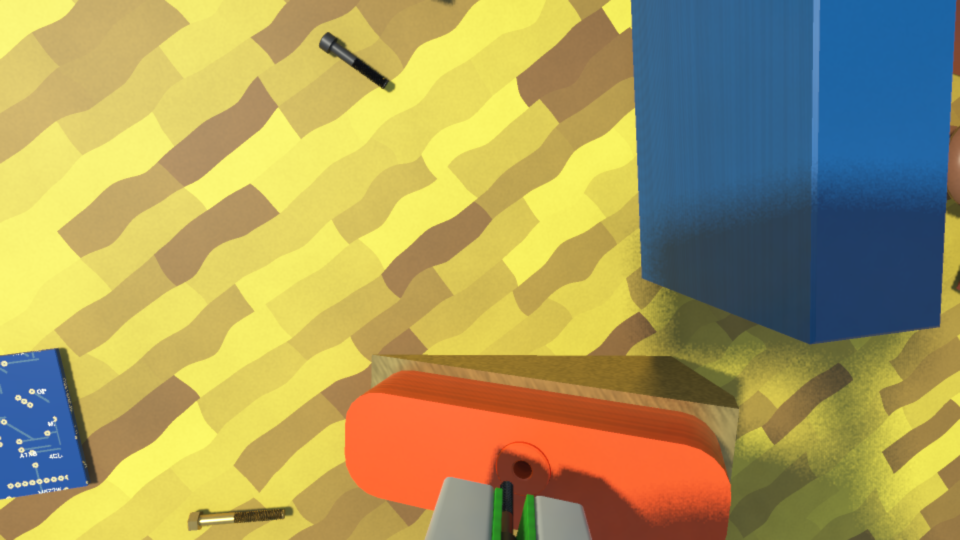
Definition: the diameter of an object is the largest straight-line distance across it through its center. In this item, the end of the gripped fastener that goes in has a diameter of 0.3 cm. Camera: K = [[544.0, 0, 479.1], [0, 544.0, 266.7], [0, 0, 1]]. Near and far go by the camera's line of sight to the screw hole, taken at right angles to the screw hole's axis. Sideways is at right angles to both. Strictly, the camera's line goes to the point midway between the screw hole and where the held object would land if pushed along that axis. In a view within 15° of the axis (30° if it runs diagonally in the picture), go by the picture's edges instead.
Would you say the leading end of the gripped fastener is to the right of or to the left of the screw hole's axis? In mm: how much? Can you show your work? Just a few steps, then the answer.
Tip at (506, 486), screw hole at (522, 470)
Gap along the axis ≈ 8.0 mm
Pushed straight in, it lands at (515, 468)
Its miss has a component of 6.6 px to the left
Scale that way ≈ 4.54 px/mm
Offset = 6.6 / 4.54 = 1.5 mm
So: 1.5 mm left
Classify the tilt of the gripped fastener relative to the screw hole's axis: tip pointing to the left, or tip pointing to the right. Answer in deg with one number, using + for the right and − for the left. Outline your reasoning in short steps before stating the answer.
Tip at (506, 486)
10 mm back along its center line: (505, 519)
If it were straight, that would be at (493, 512)
The difference has a component of 14.1 px to the right
At about 5.28 px/mm, that's 14.1 / 5.28 = 2.7 mm
Its tail end leans asin(2.7 / 10) = 16° that way, so its tip points to the left
So: -16
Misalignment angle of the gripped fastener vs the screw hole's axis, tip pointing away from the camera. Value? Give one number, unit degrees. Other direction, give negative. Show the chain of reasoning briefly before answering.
Tip at (506, 486)
10 mm back along its center line: (505, 519)
If it were straight, that would be at (493, 512)
The difference has a component of 1.0 px further from the camera
At about 4.5 px/mm, that's 1.0 / 4.5 = 0.2 mm
Its tail end leans asin(0.2 / 10) = 1° that way, so its tip points nearer to the camera
So: -1
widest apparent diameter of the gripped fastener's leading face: 14 px
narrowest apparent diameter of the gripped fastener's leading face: 12 px
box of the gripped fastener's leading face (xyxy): [499, 480, 513, 492]
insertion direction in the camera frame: [0.30, -0.12, 0.95]
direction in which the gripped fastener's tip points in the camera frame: [0.06, -0.25, 0.97]
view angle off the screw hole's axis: 30 degrees
